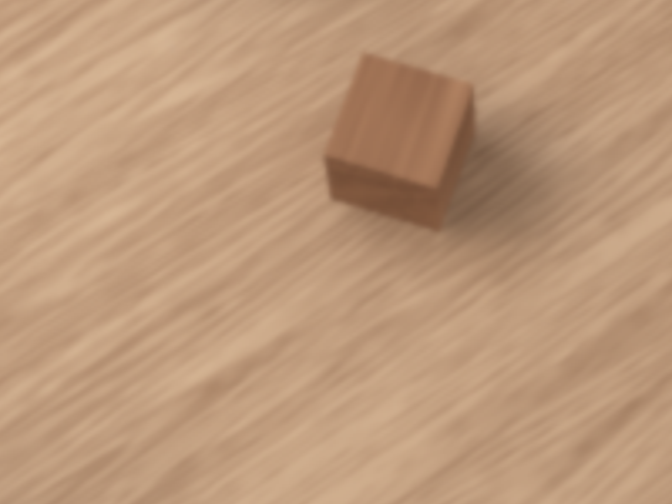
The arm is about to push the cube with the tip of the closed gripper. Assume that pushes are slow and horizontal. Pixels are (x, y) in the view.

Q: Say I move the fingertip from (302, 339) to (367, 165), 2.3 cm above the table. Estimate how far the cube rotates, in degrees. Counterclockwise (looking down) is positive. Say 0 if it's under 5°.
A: -14
